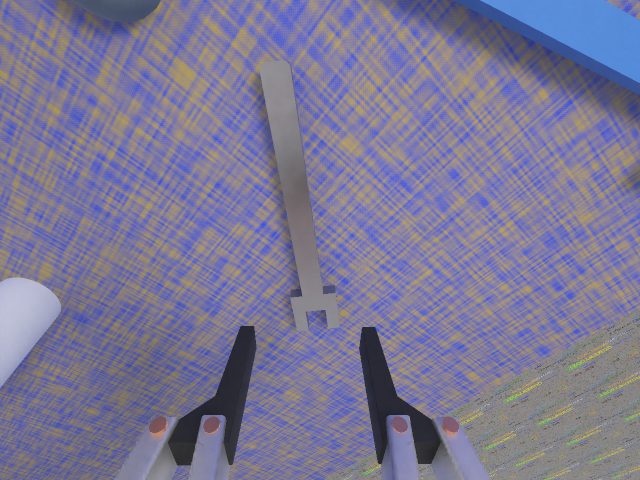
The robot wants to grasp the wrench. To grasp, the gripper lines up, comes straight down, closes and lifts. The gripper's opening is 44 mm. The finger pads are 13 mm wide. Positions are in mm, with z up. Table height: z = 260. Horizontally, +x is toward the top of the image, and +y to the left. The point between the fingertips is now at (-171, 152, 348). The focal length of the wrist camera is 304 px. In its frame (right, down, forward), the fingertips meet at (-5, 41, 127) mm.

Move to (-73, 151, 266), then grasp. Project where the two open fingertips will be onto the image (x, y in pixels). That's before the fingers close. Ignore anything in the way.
(262, 63) and (352, 67)

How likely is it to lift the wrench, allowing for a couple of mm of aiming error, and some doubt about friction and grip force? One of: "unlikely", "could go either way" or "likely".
could go either way
